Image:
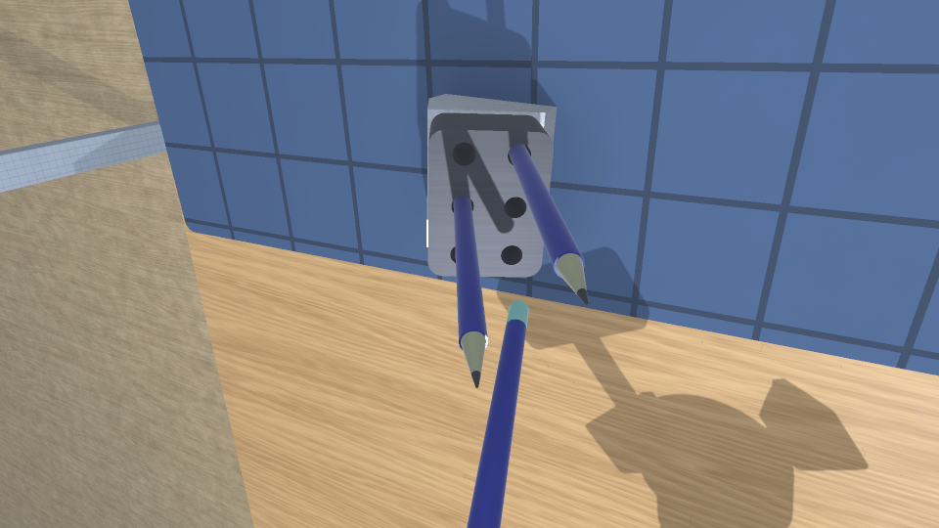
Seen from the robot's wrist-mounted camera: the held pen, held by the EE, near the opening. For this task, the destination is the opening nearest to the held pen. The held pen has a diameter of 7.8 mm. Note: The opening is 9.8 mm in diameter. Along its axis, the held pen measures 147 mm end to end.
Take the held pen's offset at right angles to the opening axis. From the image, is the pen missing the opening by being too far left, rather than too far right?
Yes

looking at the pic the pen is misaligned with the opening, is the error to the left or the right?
to the left

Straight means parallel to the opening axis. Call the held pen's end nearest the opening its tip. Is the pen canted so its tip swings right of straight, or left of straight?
Right

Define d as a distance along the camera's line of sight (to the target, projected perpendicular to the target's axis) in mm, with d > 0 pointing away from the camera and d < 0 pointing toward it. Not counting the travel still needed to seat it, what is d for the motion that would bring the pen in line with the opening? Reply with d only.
-4.9

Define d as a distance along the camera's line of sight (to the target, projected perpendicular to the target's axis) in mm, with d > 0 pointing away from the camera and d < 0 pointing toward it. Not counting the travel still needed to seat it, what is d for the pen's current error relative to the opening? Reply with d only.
4.9

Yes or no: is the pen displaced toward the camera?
No
